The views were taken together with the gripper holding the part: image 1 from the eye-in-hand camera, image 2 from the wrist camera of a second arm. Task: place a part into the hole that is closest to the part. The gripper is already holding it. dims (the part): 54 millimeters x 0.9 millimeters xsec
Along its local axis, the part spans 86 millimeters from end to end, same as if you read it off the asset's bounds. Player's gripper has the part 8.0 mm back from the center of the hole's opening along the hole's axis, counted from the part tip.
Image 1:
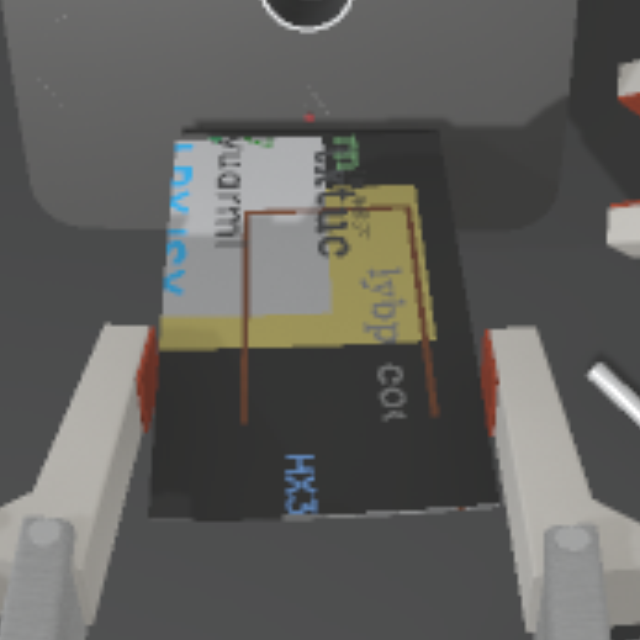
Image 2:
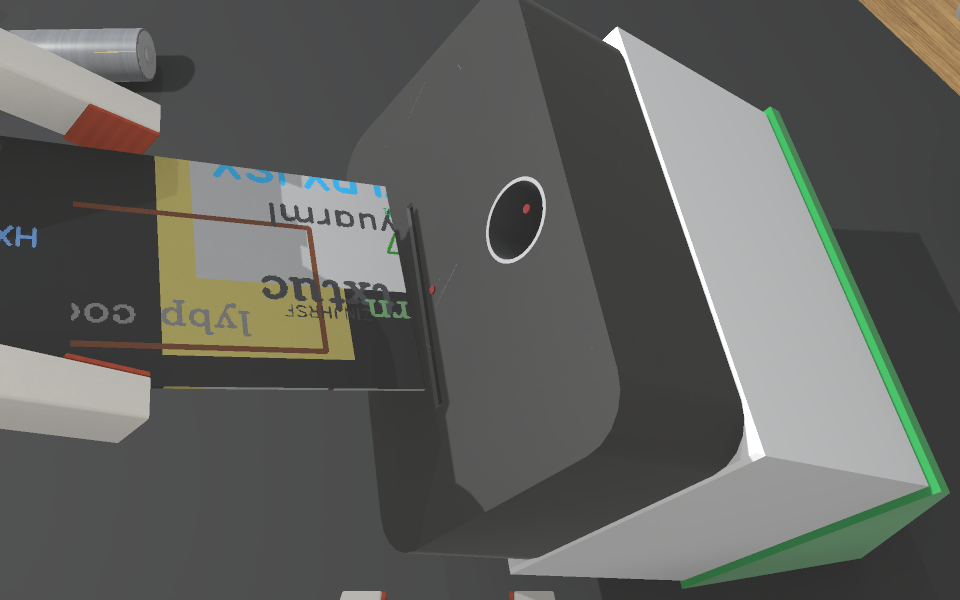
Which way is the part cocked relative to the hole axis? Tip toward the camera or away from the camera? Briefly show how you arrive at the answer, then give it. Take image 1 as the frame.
If it were straight, the part would be seen about 32° from end-on
It's seen about 43° from end-on
Its back end leans 43 - 32 = 11° away from the camera, so its tip points toward the camera
Final answer: Toward
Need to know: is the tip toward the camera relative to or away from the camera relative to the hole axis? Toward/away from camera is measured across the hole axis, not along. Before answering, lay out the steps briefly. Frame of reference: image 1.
Image 1: tip at (307, 137), hole at (309, 133)
Image 2: tip at (404, 282), hole at (422, 298)
Let g be the gap along the axis, d the offset away from image 1's camera, and s the offset to the right in image 1
s ≈ -0.4 mm
In image 1 it looks 0.9 mm out along the axis: 0.52 g + 0.85 d = 0.9
In image 2 it looks 5.1 mm out along the axis: 0.84 g + 0.45 d - 0.3 s = 5.1
Solving: g = 8.0 mm, d = -3.8 mm
Final answer: Toward
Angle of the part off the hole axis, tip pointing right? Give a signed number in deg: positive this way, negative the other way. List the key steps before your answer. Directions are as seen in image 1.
Tip at (307, 137)
50 mm back along its center line: (315, 334)
If it were straight, that would be at (296, 293)
The difference has a component of 22.6 px right
At about 5.9 px/mm, that's 22.6 / 5.9 = 3.8 mm
Its back end leans asin(3.8 / 50) = 4° that way, so its tip points left
Final answer: -4
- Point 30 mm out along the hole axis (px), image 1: (304, 215)
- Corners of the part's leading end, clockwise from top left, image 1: (183, 139), (432, 131), (431, 134), (183, 142)
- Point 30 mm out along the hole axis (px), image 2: (309, 268)
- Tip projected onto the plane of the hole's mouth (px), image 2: (432, 290)
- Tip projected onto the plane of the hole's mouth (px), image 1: (309, 117)
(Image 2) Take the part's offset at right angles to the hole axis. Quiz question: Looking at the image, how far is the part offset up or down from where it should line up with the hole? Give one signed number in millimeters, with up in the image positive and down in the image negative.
+2.5 mm
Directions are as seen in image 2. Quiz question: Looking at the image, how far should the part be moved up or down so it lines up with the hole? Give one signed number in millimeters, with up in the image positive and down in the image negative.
-2.5 mm
